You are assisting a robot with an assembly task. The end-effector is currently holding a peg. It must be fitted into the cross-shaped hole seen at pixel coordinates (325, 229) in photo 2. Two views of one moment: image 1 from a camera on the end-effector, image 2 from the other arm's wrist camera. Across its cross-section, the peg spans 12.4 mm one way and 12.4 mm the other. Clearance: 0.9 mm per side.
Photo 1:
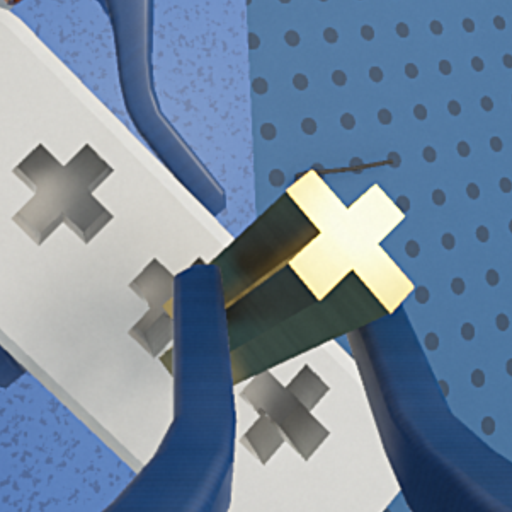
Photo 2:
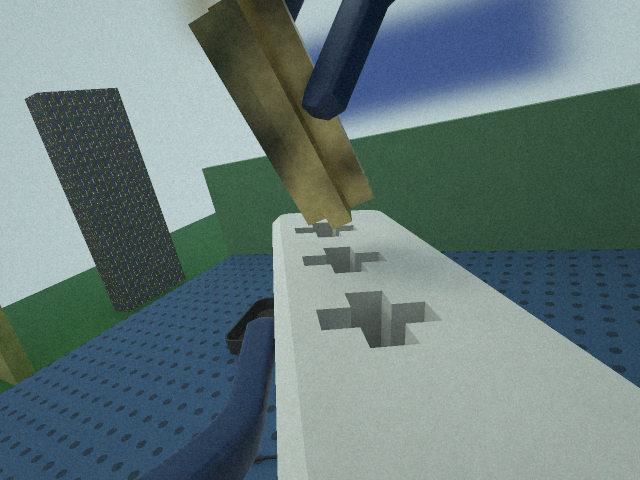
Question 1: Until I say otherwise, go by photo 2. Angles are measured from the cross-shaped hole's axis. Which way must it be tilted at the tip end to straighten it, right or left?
left

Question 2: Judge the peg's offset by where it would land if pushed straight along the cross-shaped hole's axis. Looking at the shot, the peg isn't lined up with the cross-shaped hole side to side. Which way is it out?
Right

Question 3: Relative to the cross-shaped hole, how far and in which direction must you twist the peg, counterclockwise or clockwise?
Twist it 11.4° counterclockwise.

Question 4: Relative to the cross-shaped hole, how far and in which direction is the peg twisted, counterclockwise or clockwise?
It's twisted 11.4° clockwise.

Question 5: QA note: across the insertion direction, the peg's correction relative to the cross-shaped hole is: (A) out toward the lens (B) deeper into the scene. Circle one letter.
B

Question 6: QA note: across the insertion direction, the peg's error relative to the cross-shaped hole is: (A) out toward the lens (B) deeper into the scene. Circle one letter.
A

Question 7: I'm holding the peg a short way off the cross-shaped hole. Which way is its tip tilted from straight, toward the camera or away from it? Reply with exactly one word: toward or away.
away

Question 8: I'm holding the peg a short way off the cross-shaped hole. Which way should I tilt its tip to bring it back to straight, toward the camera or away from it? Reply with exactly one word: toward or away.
toward

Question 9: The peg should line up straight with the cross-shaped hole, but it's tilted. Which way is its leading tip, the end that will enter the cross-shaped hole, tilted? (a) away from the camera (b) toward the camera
a
